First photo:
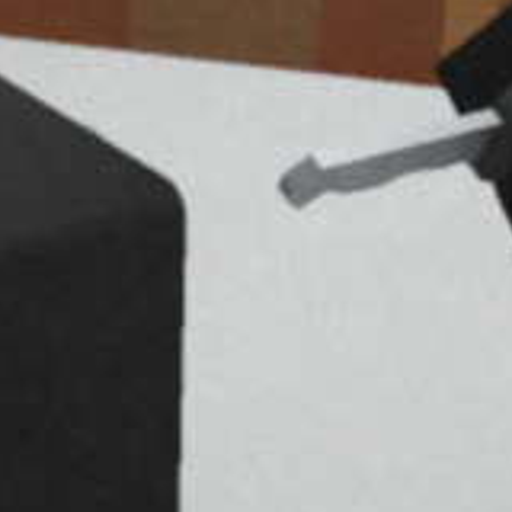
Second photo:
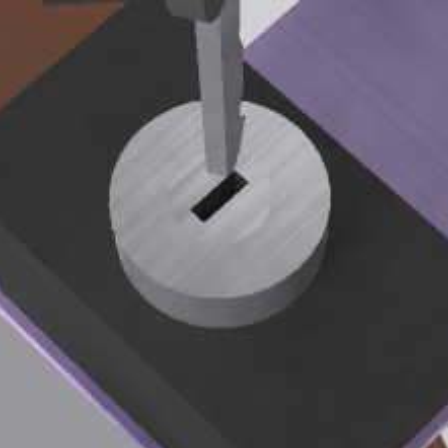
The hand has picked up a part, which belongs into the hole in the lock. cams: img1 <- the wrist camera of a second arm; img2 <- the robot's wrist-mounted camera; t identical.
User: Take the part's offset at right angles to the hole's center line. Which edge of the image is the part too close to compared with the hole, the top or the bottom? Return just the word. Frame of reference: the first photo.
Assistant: top
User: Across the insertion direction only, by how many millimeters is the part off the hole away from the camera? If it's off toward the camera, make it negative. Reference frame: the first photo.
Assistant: -8 mm
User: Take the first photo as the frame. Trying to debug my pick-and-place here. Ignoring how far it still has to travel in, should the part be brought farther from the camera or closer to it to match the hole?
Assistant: Farther
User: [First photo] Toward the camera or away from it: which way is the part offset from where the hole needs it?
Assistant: Toward
